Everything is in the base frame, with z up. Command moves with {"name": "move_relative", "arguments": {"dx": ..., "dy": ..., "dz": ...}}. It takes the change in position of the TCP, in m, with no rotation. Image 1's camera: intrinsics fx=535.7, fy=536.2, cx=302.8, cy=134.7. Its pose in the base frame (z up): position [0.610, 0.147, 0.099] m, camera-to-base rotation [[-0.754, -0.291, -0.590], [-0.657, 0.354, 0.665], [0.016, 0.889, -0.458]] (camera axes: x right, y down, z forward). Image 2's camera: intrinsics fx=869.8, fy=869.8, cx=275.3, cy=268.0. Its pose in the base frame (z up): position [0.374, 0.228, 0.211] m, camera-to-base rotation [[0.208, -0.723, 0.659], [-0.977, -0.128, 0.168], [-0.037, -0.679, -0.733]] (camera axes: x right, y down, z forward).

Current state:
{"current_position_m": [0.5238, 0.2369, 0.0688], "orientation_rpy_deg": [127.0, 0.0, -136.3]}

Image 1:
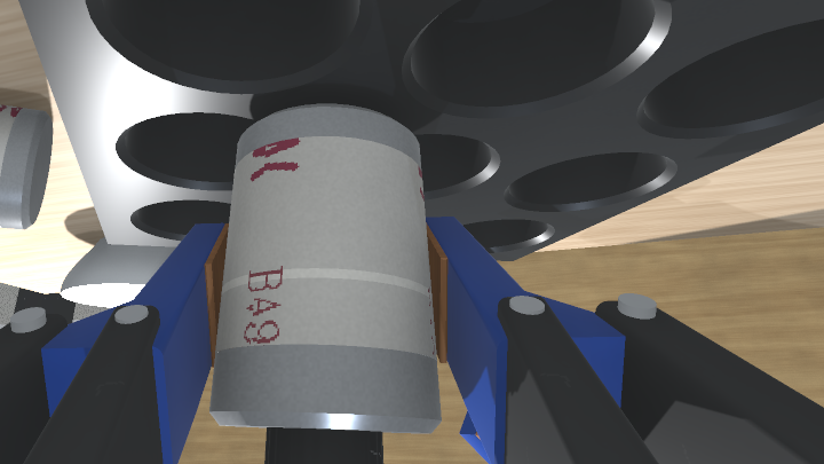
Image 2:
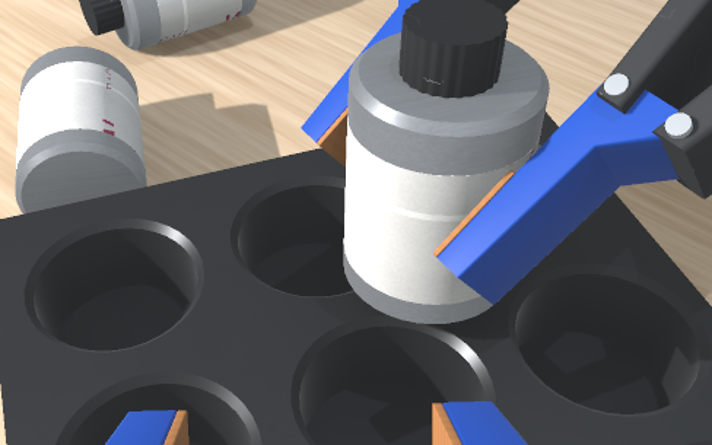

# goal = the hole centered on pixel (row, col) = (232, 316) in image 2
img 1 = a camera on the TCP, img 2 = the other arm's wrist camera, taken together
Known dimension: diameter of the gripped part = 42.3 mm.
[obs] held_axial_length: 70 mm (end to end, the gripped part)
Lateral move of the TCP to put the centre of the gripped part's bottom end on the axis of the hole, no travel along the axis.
{"name": "move_relative", "arguments": {"dx": 0.0130, "dy": 0.0310, "dz": 0.0000}}
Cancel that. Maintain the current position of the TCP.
{"name": "move_relative", "arguments": {"dx": 0.0000, "dy": 0.0000, "dz": 0.0000}}
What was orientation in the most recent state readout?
[127.0, 0.0, -136.3]
